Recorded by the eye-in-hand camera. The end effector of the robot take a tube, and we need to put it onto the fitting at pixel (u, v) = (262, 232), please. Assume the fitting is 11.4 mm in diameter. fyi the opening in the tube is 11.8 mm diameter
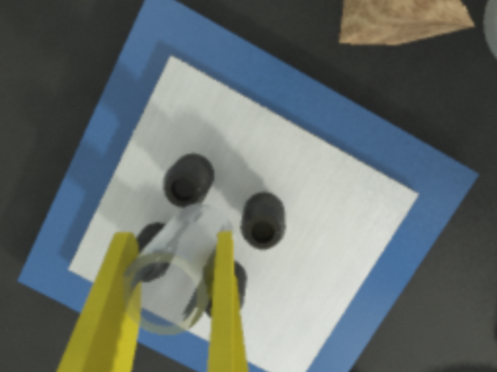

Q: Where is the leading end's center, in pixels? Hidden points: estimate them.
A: (201,236)
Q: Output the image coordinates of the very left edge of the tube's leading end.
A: (168,235)
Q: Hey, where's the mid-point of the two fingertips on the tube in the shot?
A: (180,259)
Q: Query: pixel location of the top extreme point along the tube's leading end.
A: (200,203)
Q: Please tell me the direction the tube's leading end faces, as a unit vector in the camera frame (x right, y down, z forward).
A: [0.10, -0.30, 0.95]
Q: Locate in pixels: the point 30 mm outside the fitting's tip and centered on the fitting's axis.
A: (260,271)
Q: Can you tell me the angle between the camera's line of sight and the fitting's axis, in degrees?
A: 14.7
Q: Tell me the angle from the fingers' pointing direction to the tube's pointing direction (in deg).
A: 16.8
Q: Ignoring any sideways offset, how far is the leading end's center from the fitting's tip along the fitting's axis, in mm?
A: Unclear when looking along the axis: about 0 to 15 mm. A side view would help.
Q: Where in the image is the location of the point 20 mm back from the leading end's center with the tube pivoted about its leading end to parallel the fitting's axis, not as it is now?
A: (190,262)
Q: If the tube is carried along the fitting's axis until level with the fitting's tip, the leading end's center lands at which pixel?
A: (205,227)
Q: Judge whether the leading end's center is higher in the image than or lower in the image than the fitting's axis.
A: Higher
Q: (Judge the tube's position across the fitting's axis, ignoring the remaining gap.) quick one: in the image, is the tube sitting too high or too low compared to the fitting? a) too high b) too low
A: a
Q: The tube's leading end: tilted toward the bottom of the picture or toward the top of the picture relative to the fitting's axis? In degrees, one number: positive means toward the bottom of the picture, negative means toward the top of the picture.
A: -0.2
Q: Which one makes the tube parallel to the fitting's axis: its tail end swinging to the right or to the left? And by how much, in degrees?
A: 3.6° right
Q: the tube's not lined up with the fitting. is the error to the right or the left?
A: to the left
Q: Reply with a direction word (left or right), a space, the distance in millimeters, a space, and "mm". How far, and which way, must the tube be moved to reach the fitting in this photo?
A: right 14 mm
